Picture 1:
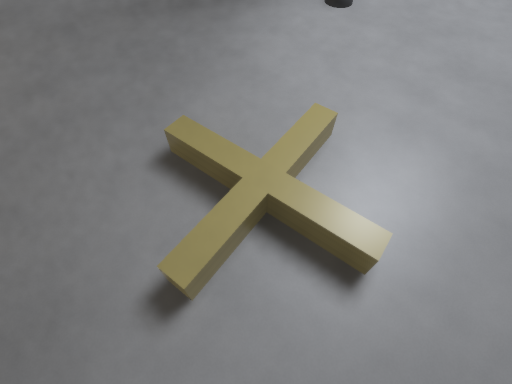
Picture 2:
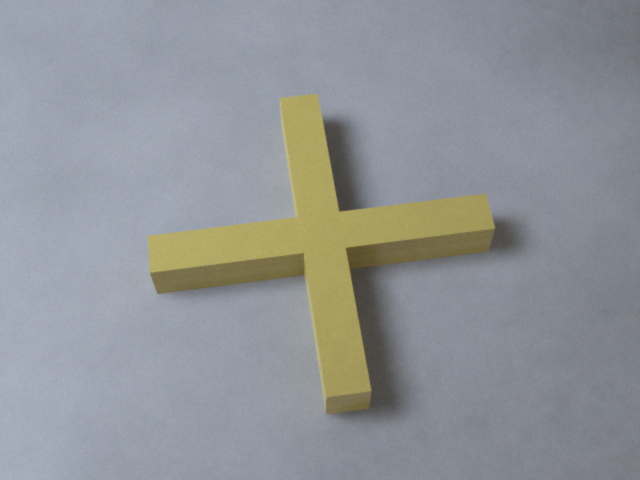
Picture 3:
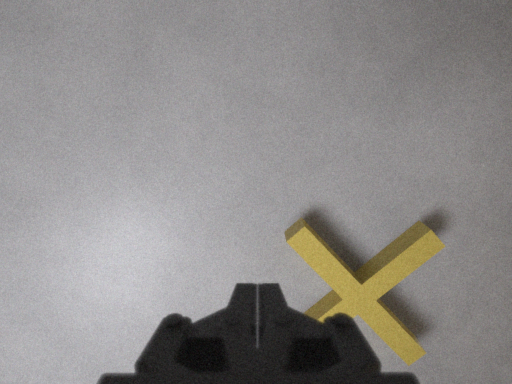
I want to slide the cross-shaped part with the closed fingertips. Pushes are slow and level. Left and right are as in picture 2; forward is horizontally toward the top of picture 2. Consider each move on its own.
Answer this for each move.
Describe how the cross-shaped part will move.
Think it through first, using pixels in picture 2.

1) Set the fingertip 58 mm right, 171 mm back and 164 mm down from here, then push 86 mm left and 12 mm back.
Center of mass: (321, 243)
Path: (417, 340) to (218, 367)
Looking along the push, its line passes 55 mm left of the center of mass.
Pushing on the left turns it clockwise.
Answer: It slides, and turns clockwise by about 45° (seen from above).

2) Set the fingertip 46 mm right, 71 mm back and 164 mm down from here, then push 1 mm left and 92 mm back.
Center of mass: (321, 243)
Path: (383, 150) to (387, 323)
Looking along the push, its line passes 29 mm left of the center of mass.
Pushing on the left turns it clockwise.
Answer: It slides, and turns clockwise by about 45° (seen from above).

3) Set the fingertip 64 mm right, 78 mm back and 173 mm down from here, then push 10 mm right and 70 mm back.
Center of mass: (321, 243)
Path: (419, 171) to (449, 302)
Looking along the push, its line passes 54 mm left of the center of mass.
Pushing on the left turns it clockwise.
Answer: It slides, and turns clockwise by about 40° (seen from above).
